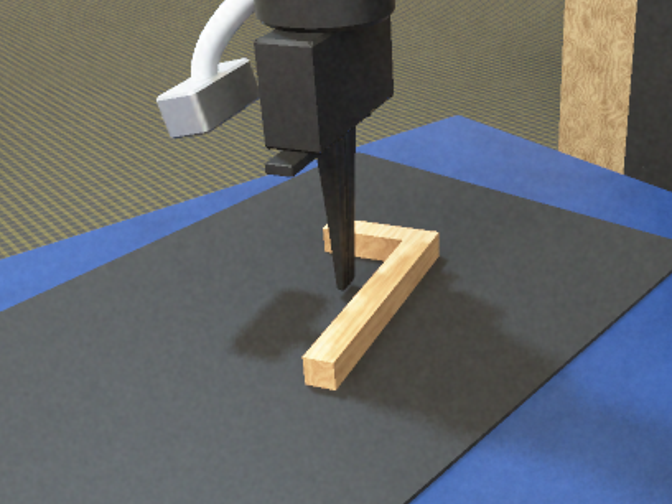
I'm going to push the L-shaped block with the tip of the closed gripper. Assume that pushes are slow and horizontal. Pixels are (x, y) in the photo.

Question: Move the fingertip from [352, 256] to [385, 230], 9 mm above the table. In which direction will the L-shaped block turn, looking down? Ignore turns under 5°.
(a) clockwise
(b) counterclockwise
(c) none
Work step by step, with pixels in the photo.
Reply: In the photo, it goes mostly right.
The center of mass is at [375, 283].
The push's line passes above the center of mass.
Pushing right, above the center of mass, turns it clockwise.
Answer: a
